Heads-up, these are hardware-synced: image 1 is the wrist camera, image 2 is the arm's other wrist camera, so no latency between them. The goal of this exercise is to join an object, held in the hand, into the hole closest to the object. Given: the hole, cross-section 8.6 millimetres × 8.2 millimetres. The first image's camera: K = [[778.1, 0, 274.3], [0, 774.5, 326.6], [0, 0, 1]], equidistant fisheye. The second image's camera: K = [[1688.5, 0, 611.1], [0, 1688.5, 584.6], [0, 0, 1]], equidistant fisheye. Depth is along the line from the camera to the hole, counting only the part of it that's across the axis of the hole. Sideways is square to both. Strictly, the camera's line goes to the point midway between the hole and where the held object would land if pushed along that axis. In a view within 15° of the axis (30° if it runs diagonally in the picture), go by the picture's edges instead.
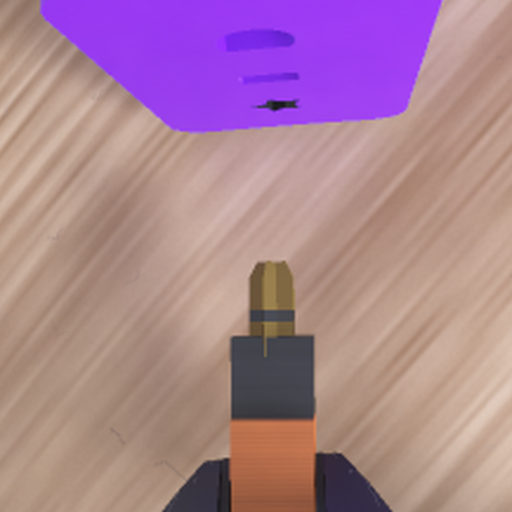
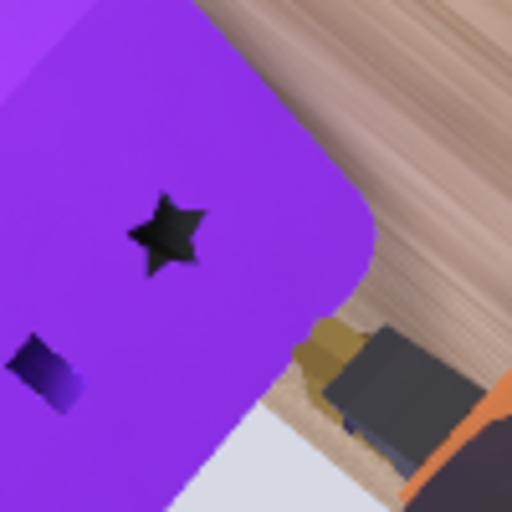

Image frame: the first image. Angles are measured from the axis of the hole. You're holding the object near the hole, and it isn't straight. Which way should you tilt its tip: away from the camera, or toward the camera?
toward

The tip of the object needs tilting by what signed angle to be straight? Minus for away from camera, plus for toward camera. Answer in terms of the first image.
+1.6°

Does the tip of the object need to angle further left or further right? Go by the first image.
Further left

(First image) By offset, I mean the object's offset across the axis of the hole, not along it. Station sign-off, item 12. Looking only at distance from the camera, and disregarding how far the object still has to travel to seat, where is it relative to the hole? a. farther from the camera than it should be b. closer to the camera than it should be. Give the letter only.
b

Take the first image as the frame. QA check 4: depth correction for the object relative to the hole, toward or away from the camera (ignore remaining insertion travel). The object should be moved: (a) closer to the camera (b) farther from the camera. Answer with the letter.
b

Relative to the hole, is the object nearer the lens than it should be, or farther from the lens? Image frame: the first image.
Nearer

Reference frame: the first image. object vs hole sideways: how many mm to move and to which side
3 mm, right

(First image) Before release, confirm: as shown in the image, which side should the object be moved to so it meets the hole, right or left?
Right

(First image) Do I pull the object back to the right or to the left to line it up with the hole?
right
